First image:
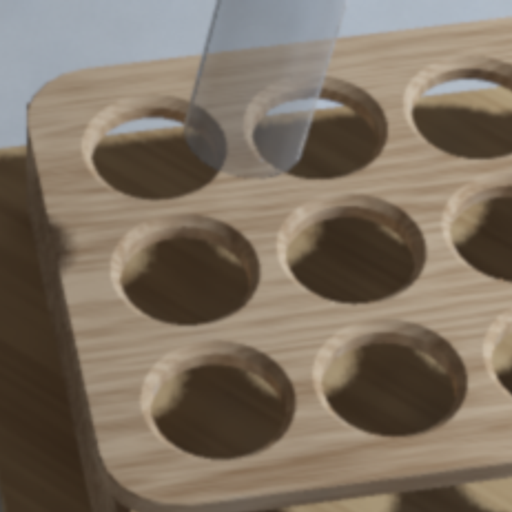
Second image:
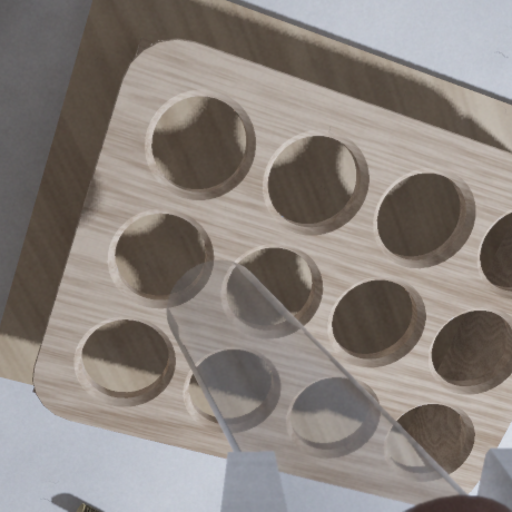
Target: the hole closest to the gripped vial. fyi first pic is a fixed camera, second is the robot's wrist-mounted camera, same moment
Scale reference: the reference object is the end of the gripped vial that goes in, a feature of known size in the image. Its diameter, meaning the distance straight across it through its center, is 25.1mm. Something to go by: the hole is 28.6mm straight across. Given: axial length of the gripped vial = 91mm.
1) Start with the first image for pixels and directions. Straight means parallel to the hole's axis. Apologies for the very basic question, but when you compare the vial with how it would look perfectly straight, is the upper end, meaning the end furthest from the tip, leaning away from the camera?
Yes

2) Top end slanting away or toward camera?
away

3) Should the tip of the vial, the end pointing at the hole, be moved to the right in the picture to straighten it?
Yes

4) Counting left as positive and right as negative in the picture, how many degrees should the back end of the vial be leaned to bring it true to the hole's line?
9°

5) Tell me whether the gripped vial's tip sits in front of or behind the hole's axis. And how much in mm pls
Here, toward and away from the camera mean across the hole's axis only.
7 mm behind

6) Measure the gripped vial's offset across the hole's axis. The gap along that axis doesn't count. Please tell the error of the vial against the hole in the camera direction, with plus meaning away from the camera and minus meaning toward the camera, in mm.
+7 mm
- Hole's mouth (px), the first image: (185, 269)
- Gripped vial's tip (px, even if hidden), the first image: (241, 140)
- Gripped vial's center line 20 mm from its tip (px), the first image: (263, 66)
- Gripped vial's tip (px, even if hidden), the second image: (213, 305)
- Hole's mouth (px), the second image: (161, 259)
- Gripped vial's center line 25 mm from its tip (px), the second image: (248, 353)
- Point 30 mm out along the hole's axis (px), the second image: (165, 301)
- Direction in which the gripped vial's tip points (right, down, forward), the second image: [-0.25, -0.27, 0.93]
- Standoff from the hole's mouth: 33 mm
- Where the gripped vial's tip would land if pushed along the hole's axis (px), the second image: (200, 258)
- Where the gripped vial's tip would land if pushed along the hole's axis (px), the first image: (232, 249)
